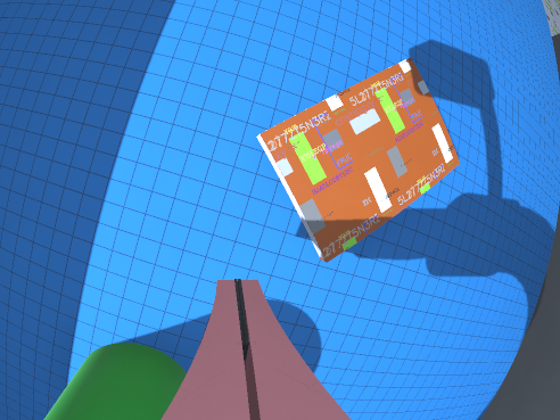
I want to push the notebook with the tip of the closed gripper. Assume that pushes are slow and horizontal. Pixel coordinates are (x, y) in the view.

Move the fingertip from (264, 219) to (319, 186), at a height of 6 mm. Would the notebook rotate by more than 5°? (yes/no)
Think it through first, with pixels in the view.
In the view, it goes mostly right.
The center of mass is at (375, 149).
The push's line passes through the center of mass.
Pushing right, through the center of mass, slides it with almost no turn.
Answer: no
